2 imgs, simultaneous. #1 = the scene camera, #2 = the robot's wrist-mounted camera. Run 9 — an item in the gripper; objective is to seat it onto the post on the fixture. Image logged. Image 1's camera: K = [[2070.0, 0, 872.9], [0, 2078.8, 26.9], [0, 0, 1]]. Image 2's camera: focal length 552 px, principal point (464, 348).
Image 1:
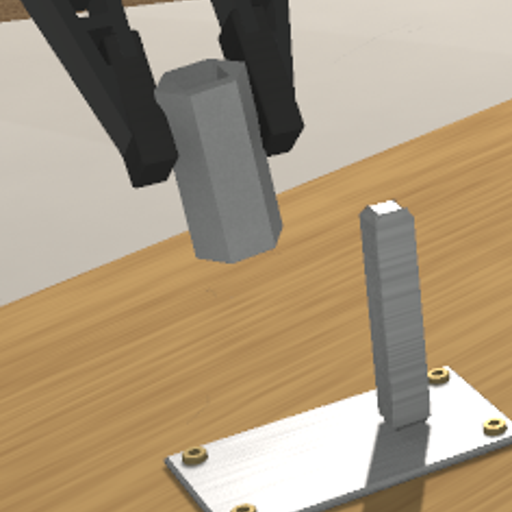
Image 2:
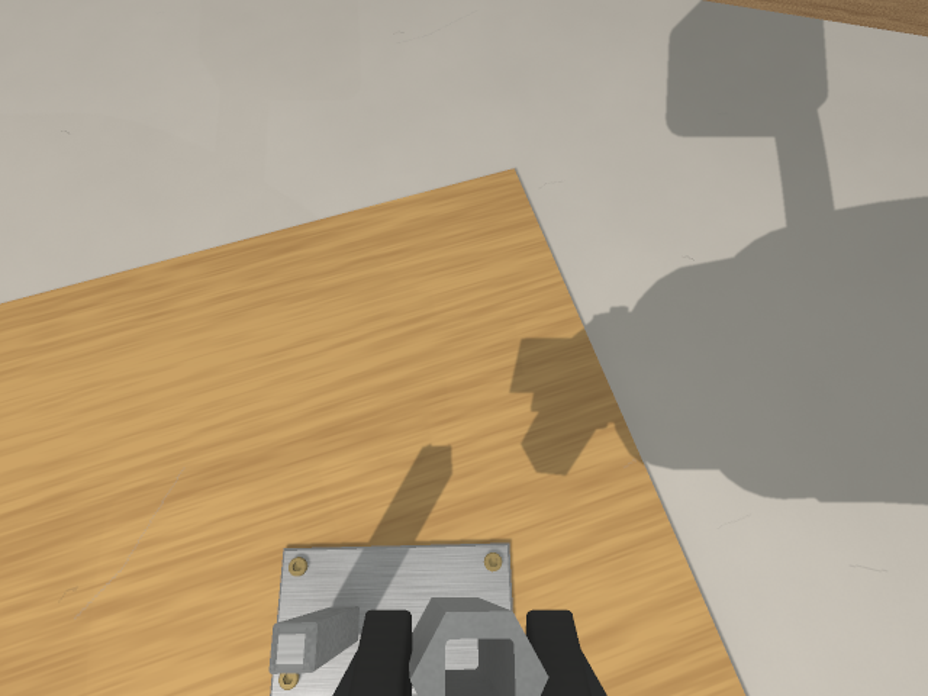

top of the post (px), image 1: (385, 207)
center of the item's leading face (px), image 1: (240, 243)
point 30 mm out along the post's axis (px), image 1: (374, 82)
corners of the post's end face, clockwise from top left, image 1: (362, 206), (394, 197), (408, 208), (376, 217)
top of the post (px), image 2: (290, 648)
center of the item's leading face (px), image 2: (454, 642)
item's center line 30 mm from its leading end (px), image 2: (472, 667)
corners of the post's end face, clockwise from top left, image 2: (274, 628), (311, 627), (308, 669), (270, 670)
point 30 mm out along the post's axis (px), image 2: (235, 675)
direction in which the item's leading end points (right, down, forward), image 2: [-0.11, 0.36, 0.92]
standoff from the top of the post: 1 mm
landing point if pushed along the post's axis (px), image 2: (454, 641)
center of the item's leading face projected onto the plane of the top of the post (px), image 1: (240, 247)

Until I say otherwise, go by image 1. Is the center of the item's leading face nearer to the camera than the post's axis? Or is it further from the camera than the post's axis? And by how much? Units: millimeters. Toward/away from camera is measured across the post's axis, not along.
nearer, 12 mm

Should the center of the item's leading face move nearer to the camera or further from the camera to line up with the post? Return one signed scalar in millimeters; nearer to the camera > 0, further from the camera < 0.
-12

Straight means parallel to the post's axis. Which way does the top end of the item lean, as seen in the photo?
Left

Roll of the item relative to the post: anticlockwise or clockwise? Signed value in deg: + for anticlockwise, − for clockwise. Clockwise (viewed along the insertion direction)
-1

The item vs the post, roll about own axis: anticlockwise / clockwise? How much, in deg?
clockwise, 1 deg

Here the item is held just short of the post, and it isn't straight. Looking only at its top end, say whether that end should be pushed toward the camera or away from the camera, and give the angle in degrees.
Away from the camera, 2°

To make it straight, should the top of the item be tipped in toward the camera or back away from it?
It should be tipped 2 degrees back away from the camera.

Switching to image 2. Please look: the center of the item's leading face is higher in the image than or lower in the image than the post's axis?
higher

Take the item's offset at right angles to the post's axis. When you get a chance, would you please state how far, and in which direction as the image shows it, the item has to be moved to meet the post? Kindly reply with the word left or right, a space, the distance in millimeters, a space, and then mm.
left 34 mm

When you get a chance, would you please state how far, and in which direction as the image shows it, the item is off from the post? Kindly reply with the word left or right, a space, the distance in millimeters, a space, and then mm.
right 34 mm
